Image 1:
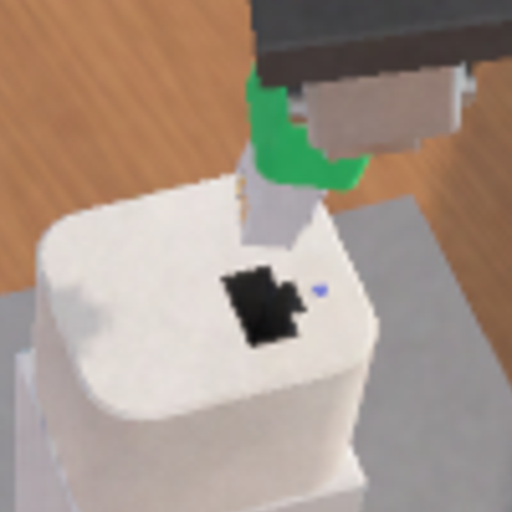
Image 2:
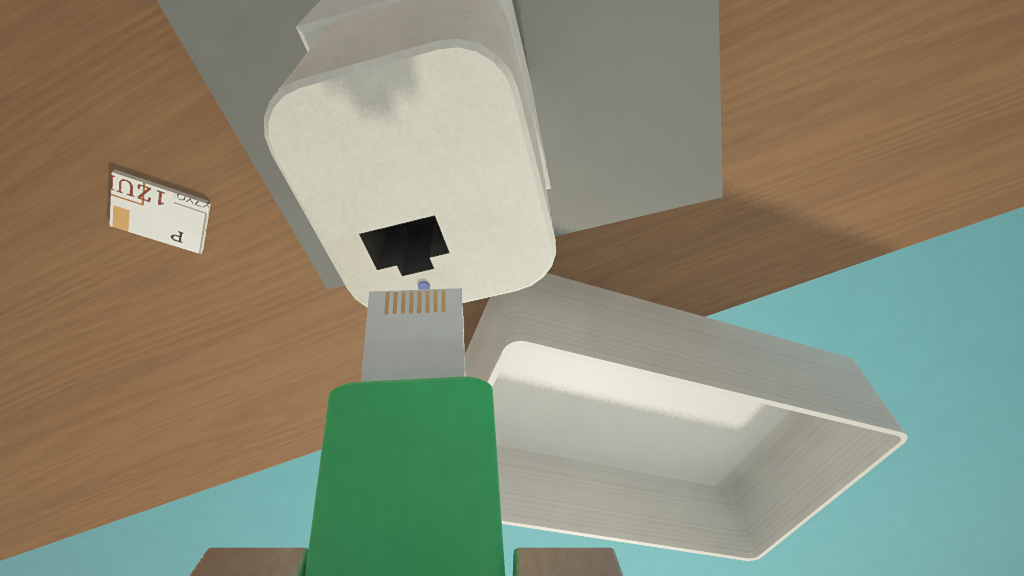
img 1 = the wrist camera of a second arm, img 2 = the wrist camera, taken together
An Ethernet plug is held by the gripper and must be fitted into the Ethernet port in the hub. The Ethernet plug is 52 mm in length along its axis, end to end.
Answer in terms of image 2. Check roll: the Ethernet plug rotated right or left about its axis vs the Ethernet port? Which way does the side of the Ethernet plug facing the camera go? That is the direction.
Right
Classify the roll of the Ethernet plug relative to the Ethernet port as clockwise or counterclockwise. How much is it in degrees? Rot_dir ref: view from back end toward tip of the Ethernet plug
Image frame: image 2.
Clockwise, 16 degrees
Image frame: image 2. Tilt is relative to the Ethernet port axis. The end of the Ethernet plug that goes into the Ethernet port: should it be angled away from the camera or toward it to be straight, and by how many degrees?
Away from the camera, 11°
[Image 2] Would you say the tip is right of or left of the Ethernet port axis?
Right
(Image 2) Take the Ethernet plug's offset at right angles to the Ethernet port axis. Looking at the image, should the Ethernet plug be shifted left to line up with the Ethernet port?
Yes
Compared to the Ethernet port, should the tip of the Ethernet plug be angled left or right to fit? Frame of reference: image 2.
Right.
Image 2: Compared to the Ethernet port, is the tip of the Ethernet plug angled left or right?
Left.
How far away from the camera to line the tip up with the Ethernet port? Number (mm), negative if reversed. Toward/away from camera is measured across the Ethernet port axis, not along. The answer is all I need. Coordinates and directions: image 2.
+1.6
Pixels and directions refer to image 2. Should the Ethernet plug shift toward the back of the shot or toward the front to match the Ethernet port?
Toward the back
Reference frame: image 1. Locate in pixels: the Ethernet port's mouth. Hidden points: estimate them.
(259, 306)
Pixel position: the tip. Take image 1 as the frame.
(262, 213)
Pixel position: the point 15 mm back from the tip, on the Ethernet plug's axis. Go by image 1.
(299, 135)
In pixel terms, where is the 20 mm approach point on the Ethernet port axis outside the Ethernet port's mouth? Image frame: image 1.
(275, 214)
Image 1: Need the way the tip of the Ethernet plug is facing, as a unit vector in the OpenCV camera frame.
[-0.16, 0.57, 0.80]
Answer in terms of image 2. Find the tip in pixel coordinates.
(418, 304)
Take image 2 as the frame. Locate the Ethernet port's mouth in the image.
(405, 243)
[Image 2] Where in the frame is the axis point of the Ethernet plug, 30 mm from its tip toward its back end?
(412, 540)
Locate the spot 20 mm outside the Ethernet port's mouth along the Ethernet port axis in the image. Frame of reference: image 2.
(388, 331)
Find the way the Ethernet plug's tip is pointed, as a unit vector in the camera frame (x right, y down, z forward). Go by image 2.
[-0.09, -0.78, 0.61]
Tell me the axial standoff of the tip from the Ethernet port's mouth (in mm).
15.8 mm
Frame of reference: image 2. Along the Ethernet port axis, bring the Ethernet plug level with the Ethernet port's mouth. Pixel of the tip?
(427, 238)
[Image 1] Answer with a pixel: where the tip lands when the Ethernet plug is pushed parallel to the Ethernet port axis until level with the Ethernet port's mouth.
(250, 285)
